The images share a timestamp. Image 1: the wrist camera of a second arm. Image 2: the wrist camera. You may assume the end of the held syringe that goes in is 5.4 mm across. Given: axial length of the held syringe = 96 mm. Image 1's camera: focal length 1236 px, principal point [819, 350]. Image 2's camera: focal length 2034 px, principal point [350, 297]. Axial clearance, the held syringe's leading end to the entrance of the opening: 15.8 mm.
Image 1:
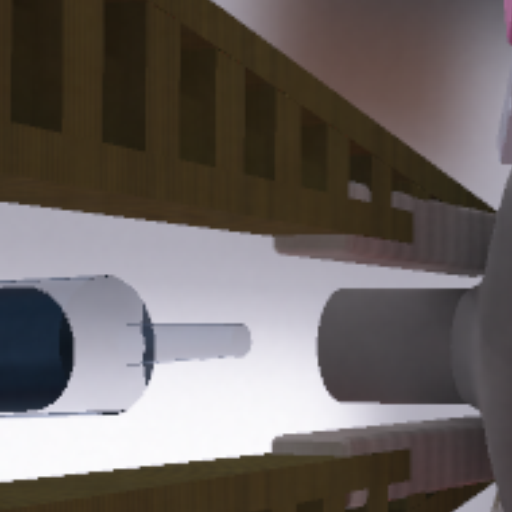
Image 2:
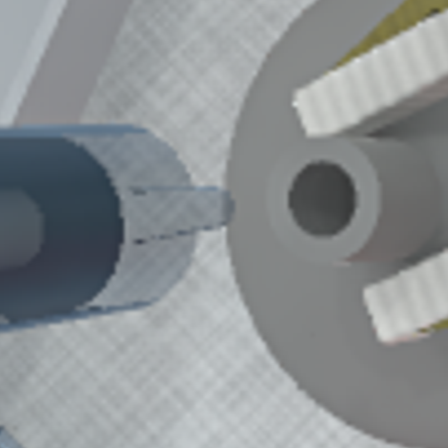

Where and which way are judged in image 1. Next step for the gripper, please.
Swing the held syringe's tail end 3° up in the image, pivoting on its tip. Move the held syringe 4.2 mm towards the camera. Then slide it straight in.
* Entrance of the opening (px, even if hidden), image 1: [345, 345]
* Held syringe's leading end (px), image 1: [241, 339]
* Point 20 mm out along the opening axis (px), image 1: [191, 343]
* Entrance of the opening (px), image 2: [322, 199]
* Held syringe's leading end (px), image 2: [217, 207]
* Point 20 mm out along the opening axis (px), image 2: [230, 197]
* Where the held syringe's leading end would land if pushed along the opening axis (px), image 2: [290, 208]
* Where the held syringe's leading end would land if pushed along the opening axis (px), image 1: [360, 340]
